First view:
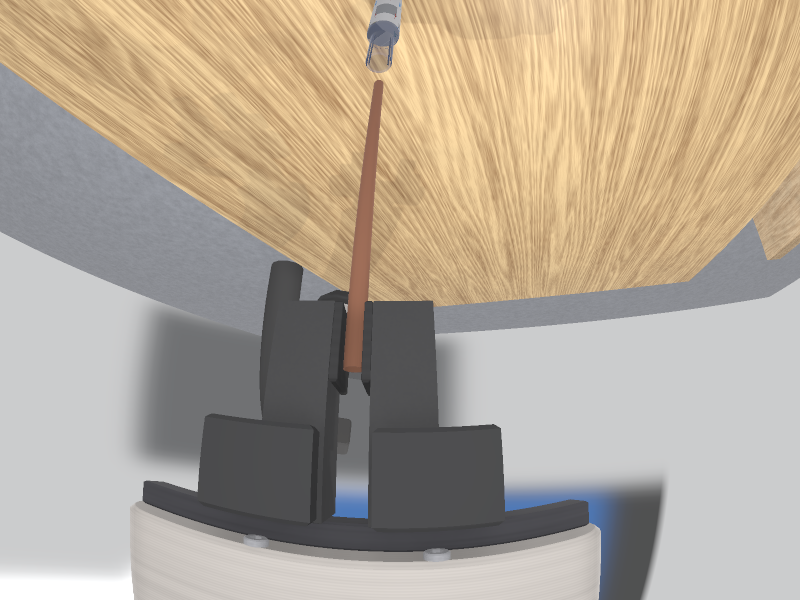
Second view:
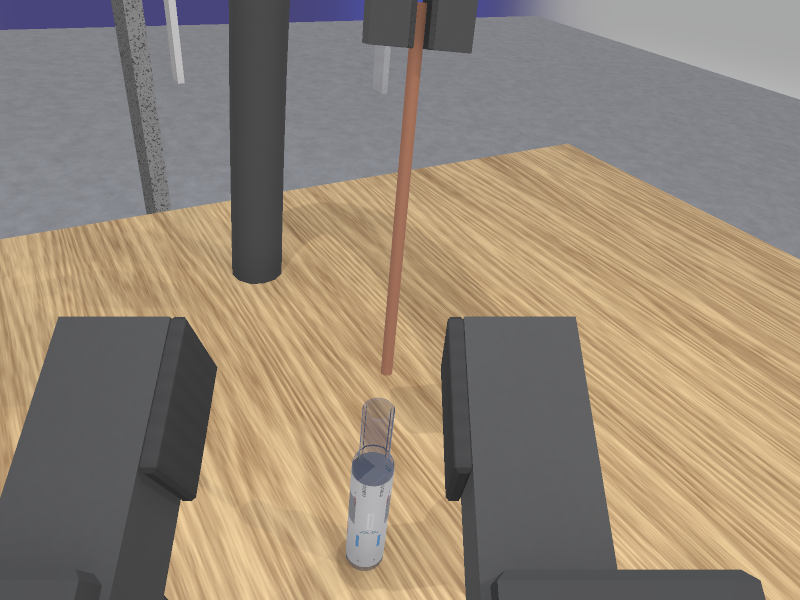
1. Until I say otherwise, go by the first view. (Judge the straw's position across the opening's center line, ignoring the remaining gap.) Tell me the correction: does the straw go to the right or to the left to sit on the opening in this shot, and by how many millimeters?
To the left, 1.7 millimeters
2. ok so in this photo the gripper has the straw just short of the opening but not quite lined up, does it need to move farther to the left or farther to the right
farther to the left
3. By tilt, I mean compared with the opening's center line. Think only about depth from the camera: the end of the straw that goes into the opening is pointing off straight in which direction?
Away from the camera
